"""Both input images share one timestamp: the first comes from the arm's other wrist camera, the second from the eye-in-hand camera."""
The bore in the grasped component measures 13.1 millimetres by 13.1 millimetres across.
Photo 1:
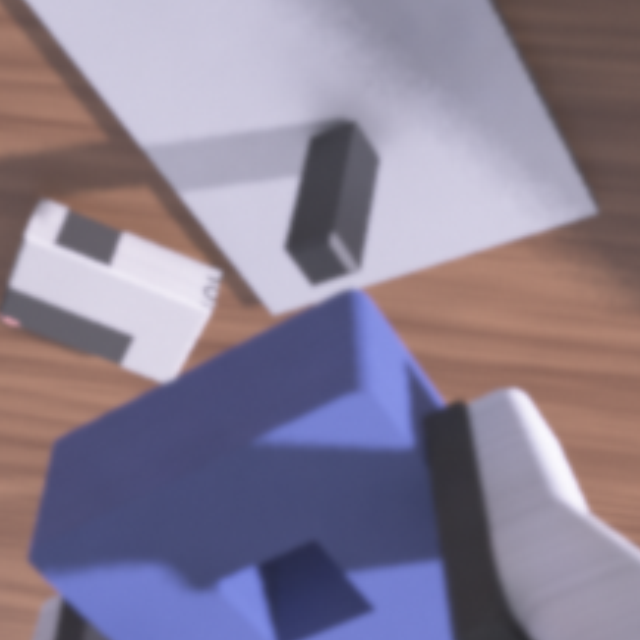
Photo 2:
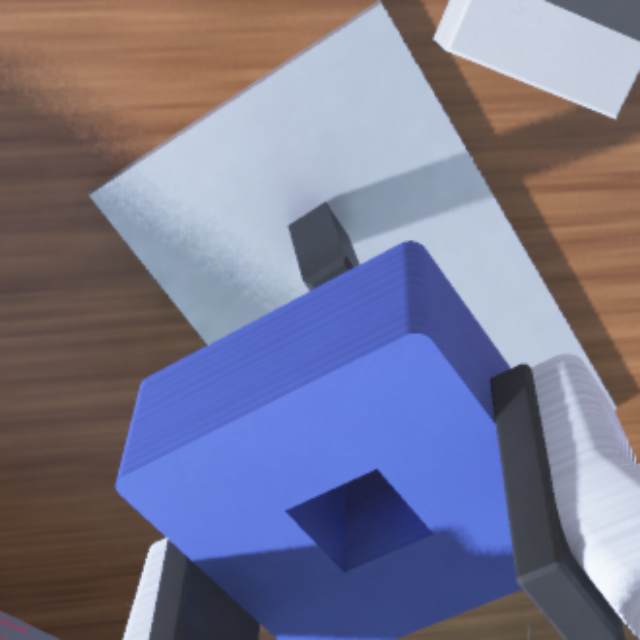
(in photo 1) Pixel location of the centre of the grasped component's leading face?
(294, 484)

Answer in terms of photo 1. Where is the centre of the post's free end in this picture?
(321, 264)

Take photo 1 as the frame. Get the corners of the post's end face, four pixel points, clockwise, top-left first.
(291, 255), (329, 242), (351, 273), (313, 285)

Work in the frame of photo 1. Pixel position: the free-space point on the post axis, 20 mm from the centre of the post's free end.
(300, 367)

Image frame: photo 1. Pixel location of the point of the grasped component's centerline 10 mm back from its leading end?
(294, 543)

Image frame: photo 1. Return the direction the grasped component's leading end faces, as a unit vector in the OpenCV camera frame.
[0.00, -0.61, 0.79]

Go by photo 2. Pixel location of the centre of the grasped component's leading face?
(360, 421)

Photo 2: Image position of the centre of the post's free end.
(337, 288)

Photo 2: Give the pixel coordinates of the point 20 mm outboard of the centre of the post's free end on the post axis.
(355, 342)

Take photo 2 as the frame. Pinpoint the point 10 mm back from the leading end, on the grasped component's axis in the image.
(360, 473)

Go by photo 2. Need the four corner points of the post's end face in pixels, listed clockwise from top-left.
(311, 284), (344, 264), (363, 293), (331, 313)

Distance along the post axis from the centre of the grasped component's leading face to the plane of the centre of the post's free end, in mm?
40.4 mm

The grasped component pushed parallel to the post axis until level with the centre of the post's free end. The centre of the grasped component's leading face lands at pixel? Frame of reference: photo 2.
(323, 298)

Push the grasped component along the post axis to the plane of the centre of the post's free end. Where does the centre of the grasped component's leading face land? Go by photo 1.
(338, 258)

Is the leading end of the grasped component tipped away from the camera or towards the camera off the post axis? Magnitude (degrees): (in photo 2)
8 deg towards

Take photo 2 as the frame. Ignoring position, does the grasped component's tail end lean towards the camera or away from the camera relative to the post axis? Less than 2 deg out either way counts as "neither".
Away

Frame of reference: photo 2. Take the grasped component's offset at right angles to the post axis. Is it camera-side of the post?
No.

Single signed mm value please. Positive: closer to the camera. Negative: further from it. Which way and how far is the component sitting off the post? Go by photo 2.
-0.9

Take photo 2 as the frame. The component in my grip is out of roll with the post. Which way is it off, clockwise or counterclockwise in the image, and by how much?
Counterclockwise, by 2°.

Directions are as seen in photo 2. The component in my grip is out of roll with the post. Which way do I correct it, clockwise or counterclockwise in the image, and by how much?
Clockwise, by 2°.

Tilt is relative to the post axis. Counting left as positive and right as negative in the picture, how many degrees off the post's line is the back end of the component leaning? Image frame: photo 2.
11°

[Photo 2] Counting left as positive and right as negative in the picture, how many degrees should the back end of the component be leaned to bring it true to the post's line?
-11°

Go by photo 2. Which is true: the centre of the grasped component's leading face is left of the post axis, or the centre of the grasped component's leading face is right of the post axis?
Left

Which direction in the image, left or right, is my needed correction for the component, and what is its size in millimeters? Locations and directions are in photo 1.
Left, 2.2 mm
